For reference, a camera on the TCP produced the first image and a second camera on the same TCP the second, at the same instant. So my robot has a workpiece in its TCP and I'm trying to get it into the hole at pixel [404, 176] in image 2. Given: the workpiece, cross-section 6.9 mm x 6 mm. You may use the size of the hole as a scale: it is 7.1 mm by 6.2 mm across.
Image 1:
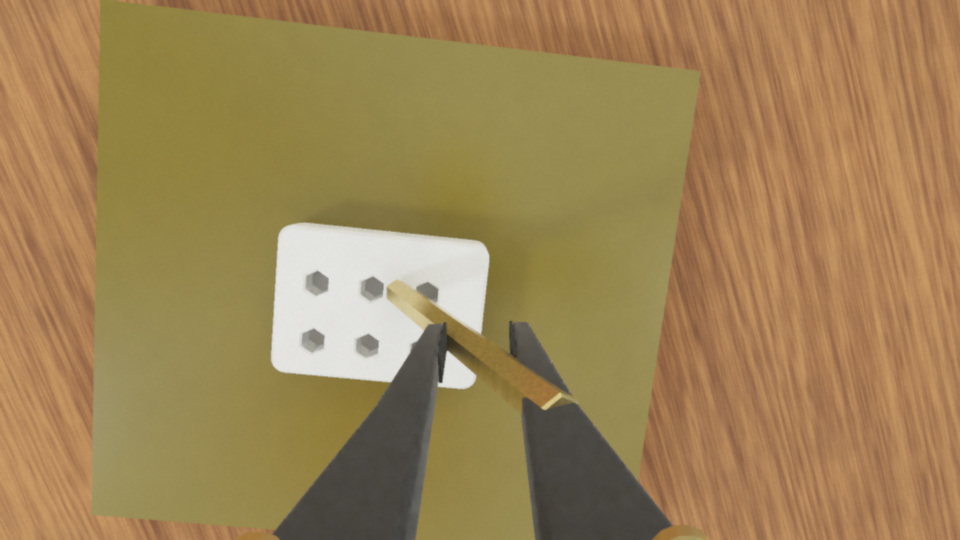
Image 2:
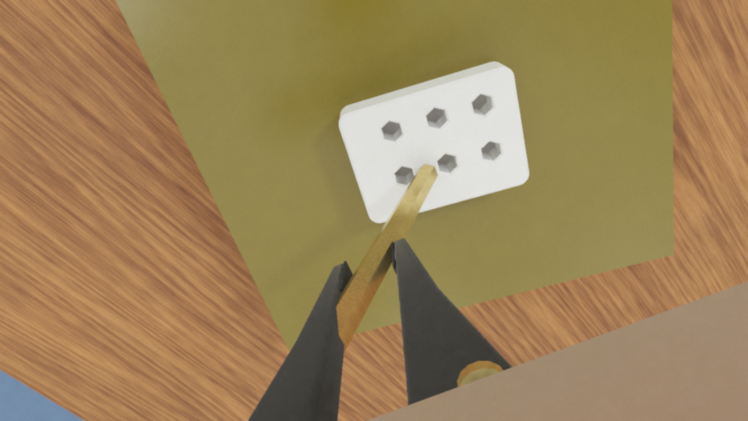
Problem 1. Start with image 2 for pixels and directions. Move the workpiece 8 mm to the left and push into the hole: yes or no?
No. Swing the workpiece's back end 22° to the right, pivoting on its tip. Roll it 7° clockwise, as seen from its back end. Then make that move, and slide it straight in.
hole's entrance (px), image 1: [426, 294]
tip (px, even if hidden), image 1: [397, 291]
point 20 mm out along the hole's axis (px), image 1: [421, 309]
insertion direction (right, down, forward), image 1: [-0.03, -0.14, 0.99]
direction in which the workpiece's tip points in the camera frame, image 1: [-0.40, -0.18, 0.90]
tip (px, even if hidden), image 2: [428, 172]
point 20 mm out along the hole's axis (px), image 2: [410, 201]
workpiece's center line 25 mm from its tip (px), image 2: [406, 209]
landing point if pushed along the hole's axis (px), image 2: [427, 170]
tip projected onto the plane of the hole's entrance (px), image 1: [397, 290]
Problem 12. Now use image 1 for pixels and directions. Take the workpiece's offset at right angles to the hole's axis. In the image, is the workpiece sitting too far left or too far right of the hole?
Left
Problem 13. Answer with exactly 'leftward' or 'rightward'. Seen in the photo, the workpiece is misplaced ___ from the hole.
leftward
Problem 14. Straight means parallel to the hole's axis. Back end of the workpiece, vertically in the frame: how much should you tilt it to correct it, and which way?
3°, up
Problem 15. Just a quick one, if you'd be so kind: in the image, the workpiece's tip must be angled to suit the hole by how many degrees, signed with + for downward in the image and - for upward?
+3°
